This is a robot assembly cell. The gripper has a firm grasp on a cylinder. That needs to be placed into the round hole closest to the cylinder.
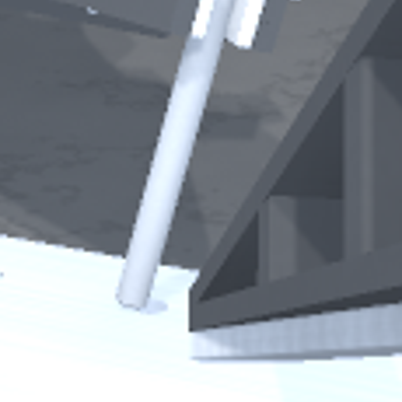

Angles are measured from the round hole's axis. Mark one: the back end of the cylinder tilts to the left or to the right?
right
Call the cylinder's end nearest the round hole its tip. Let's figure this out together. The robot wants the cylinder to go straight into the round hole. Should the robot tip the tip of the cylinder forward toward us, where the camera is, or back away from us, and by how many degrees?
Back away from us, 4.2 degrees.
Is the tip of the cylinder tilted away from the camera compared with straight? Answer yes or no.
no
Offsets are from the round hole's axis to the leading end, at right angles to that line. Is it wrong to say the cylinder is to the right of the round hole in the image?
Yes
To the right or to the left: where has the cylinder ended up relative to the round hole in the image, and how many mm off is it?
To the left, 3.2 mm
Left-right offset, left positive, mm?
3.2 mm
